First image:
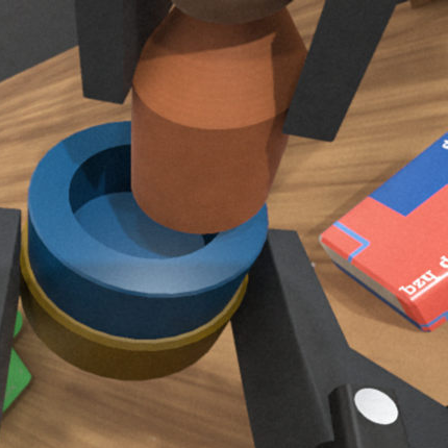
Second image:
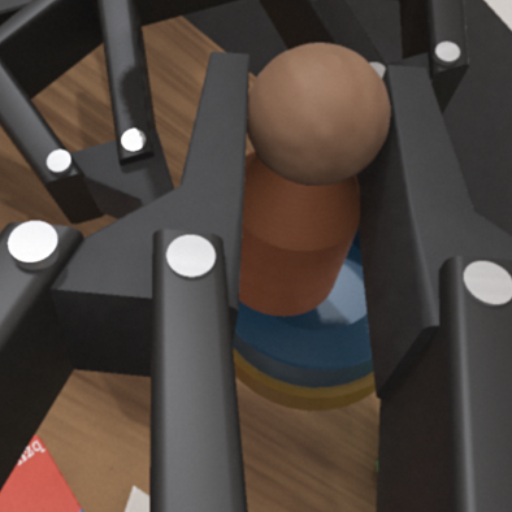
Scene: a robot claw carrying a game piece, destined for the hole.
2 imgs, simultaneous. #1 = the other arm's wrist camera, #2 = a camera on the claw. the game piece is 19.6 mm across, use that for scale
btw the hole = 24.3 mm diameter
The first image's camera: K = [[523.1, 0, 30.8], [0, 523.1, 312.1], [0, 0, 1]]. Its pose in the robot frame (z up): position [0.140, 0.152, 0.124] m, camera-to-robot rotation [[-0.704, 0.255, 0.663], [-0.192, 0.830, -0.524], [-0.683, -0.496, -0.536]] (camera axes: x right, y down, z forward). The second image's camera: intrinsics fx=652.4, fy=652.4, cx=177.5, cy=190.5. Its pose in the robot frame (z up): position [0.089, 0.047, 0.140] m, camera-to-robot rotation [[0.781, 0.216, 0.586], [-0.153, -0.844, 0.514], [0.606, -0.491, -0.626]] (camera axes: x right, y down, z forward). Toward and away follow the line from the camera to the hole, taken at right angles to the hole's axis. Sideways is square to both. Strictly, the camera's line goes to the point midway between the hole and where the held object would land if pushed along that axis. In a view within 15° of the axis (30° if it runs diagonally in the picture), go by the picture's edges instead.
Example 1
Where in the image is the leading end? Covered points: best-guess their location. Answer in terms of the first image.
[198, 181]

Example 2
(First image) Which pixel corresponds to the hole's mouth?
[147, 196]

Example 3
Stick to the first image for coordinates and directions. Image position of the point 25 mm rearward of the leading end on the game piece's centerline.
[226, 20]

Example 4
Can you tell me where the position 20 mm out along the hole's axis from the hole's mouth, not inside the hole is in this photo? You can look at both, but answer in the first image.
[179, 78]

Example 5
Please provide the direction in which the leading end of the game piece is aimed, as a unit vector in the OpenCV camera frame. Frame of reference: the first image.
[0.16, 0.46, 0.87]

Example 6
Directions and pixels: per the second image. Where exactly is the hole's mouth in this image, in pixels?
[314, 262]

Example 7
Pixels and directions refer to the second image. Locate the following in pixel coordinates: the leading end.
[277, 264]

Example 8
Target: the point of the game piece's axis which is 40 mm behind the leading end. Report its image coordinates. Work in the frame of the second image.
[323, 87]

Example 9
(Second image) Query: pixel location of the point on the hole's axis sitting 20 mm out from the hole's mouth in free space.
[322, 206]

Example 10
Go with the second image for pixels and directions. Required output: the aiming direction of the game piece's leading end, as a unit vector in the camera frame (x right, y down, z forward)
[-0.02, 0.61, 0.79]

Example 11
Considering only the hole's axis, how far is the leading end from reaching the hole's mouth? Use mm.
3.9 mm

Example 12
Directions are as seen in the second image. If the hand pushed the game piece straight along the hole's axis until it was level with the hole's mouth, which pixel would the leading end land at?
[276, 273]

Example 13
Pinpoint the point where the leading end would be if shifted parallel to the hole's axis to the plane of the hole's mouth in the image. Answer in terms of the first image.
[191, 200]

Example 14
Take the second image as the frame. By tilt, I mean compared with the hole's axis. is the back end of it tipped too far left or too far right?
right

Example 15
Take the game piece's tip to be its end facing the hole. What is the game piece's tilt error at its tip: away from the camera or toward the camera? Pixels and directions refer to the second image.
The tip is off by 9° toward the camera.

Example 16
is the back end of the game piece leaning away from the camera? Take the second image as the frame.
yes

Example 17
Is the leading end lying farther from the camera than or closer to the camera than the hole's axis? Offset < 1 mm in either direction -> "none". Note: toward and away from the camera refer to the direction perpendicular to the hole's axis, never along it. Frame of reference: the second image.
Closer

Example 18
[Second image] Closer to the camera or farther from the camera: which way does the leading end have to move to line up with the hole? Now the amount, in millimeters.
Farther, 2.8 mm
